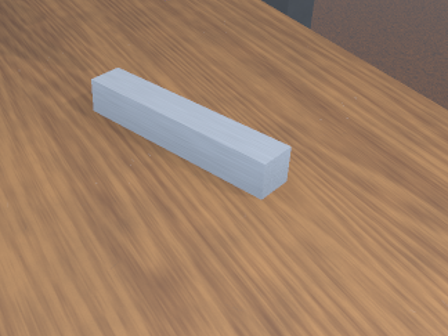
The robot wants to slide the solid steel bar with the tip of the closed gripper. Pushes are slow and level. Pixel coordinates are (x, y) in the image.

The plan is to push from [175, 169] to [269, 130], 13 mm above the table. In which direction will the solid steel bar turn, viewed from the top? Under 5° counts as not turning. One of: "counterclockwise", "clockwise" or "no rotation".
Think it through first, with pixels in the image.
In the image, it goes mostly right.
The center of mass is at [182, 126].
The push's line passes below the center of mass.
Pushing right, below the center of mass, turns it counterclockwise.
Answer: counterclockwise
